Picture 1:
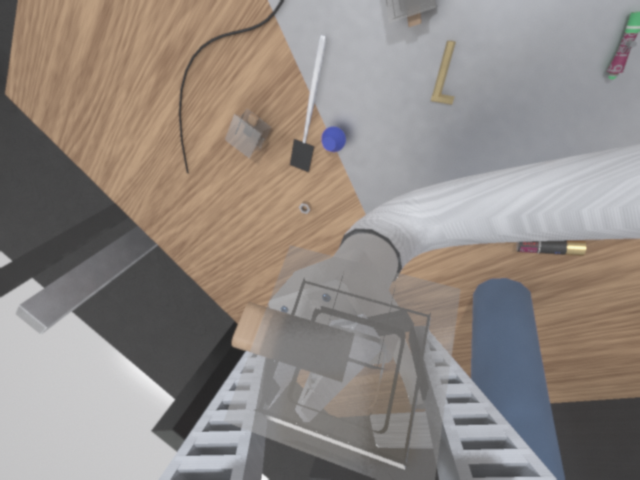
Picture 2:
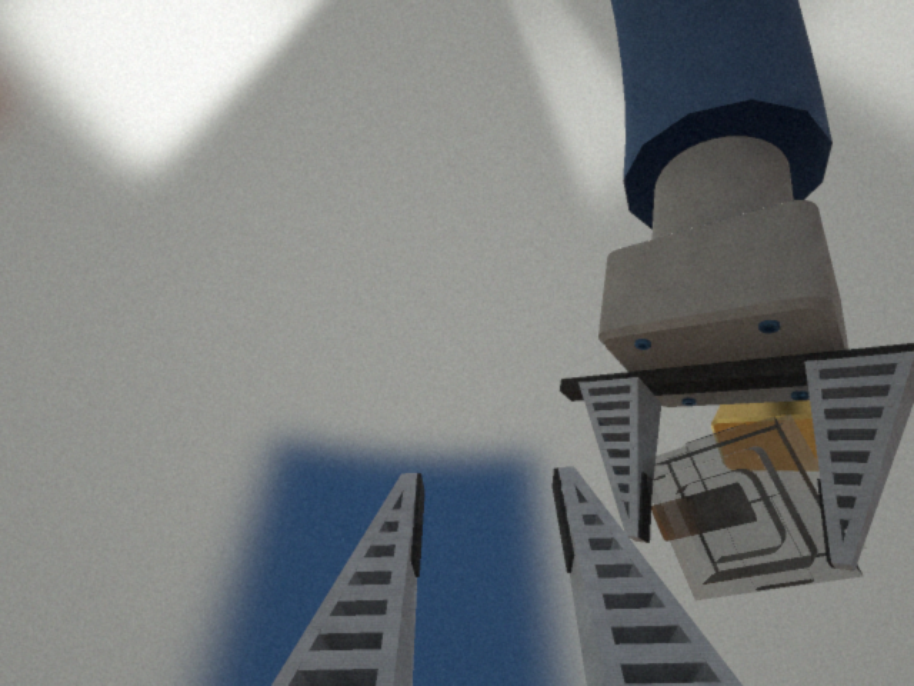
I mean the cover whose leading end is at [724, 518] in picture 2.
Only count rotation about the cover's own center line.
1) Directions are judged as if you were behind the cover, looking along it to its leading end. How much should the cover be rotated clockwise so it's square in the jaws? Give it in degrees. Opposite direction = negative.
-19
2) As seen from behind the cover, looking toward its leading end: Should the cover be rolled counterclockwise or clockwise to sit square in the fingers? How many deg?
Counterclockwise, 19°
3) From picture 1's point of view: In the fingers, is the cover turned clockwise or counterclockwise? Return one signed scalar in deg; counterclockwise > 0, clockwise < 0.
-19
